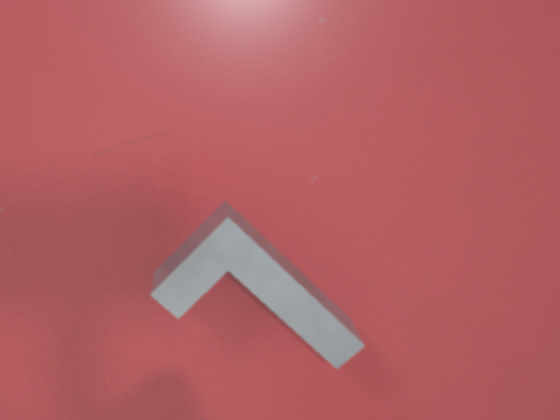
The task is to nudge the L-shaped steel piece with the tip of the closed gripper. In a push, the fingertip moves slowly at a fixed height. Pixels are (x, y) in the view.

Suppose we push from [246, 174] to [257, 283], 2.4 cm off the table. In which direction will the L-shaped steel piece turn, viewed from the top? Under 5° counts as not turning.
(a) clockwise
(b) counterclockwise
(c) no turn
b
